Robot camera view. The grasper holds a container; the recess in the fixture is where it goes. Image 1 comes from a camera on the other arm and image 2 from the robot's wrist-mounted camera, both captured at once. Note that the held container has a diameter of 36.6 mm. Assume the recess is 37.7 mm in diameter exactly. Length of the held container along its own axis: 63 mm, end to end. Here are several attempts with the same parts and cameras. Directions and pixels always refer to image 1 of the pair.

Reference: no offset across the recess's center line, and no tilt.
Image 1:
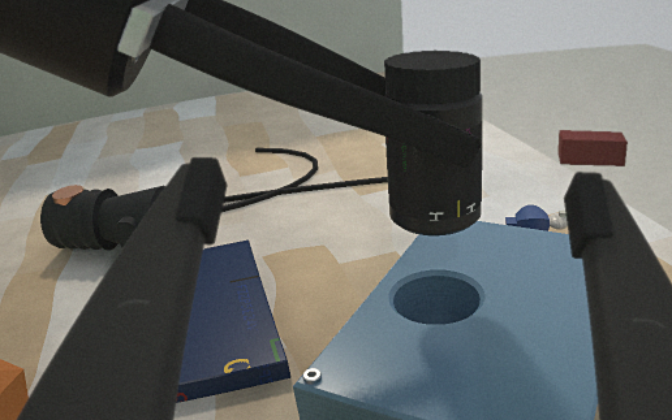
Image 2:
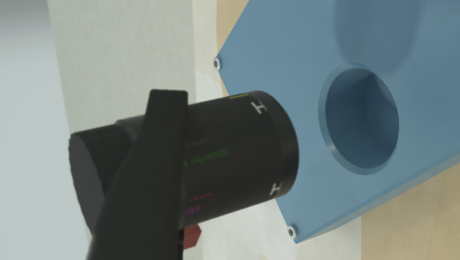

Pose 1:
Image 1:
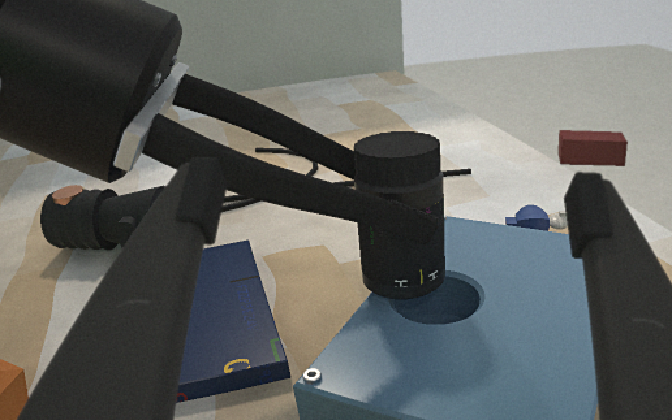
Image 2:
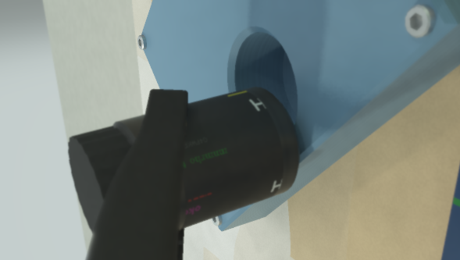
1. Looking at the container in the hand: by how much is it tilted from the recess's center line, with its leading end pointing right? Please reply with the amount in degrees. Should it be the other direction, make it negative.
0
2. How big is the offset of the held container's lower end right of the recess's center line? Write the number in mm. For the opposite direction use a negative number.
-14
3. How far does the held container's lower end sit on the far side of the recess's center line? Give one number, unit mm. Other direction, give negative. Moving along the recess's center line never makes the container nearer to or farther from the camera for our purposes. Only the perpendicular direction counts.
+10
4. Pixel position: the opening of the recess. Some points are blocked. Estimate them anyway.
(436, 295)
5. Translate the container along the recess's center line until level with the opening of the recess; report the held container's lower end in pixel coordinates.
(404, 283)

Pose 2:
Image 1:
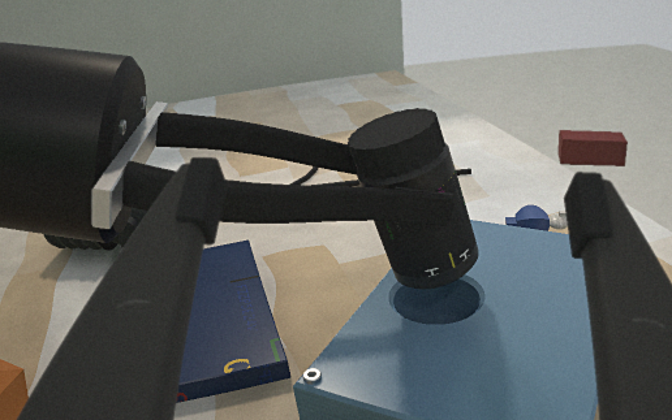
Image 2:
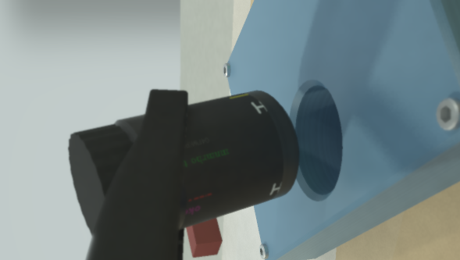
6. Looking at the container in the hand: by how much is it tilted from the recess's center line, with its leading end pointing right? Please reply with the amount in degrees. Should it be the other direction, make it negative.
+15
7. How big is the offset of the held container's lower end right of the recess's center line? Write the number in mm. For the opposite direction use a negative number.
0
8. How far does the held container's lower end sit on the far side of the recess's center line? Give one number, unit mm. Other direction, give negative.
0
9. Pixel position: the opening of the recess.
(436, 295)
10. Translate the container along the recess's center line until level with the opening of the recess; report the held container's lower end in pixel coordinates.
(437, 295)

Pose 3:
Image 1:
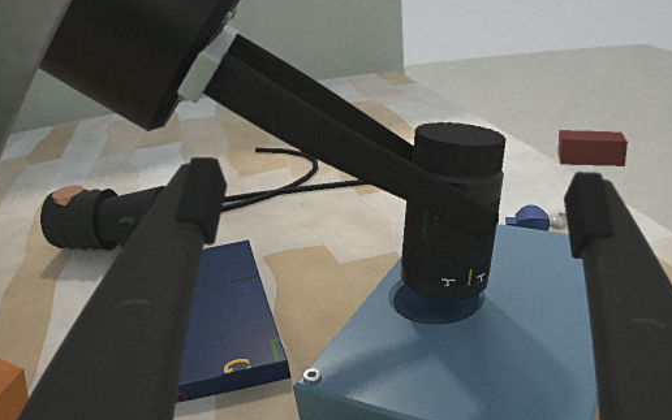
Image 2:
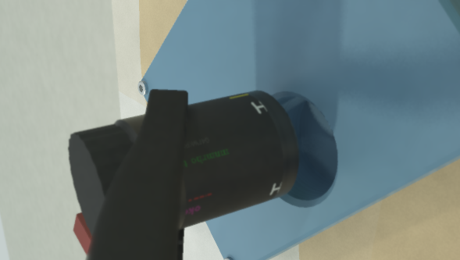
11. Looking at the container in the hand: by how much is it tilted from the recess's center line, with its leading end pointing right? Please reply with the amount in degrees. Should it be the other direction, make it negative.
-6
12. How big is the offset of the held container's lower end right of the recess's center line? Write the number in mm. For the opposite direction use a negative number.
+3
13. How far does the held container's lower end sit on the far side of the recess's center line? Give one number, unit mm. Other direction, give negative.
-4
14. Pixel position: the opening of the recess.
(436, 295)
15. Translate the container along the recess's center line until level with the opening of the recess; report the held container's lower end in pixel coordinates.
(443, 300)

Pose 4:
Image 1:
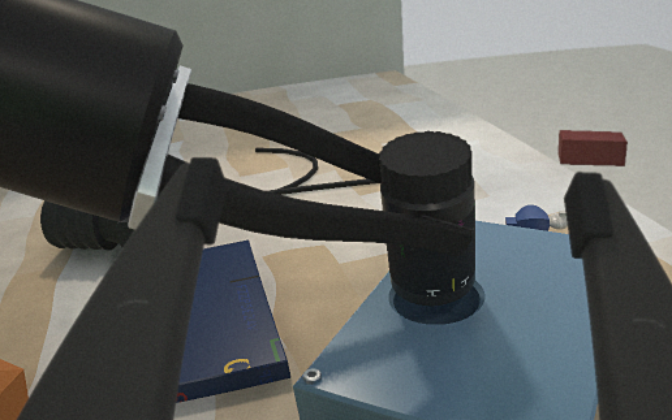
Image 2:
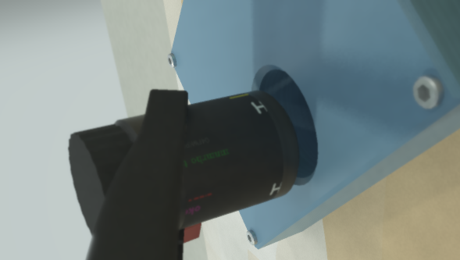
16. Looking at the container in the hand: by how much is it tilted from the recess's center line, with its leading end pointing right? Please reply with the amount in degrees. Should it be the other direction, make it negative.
+2
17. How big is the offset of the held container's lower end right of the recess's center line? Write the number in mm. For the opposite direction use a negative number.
-1
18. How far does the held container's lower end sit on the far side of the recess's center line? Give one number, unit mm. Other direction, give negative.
+5
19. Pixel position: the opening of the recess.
(436, 295)
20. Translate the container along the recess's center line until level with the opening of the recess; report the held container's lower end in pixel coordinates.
(433, 289)

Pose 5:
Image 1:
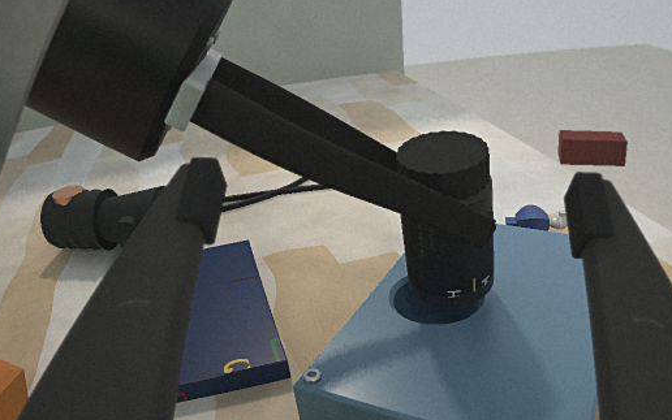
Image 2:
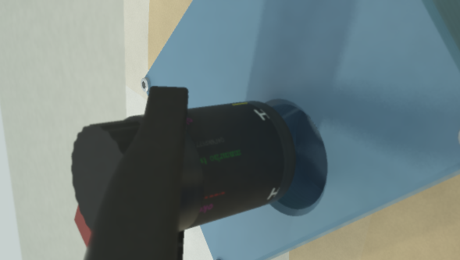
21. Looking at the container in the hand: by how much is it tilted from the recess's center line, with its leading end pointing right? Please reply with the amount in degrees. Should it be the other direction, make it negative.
+3
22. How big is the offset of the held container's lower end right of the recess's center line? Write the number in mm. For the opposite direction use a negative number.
+6
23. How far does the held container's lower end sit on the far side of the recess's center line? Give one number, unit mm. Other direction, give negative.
+2
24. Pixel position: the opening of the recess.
(436, 295)
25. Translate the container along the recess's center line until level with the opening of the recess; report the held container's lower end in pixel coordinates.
(451, 292)
